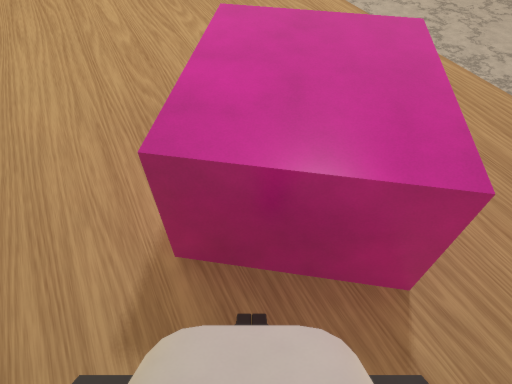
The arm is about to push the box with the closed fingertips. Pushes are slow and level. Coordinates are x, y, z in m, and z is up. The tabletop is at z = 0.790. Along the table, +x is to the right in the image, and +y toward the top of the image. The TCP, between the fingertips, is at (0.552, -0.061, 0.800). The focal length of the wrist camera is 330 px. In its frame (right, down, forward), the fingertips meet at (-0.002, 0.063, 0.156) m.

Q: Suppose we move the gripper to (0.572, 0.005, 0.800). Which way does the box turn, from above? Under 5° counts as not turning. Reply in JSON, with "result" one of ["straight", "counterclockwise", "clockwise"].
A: {"result": "straight"}

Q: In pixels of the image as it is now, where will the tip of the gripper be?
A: (286, 212)

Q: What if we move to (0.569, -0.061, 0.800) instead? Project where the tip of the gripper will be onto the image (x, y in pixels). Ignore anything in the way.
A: (287, 324)

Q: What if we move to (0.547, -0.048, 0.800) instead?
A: (242, 297)
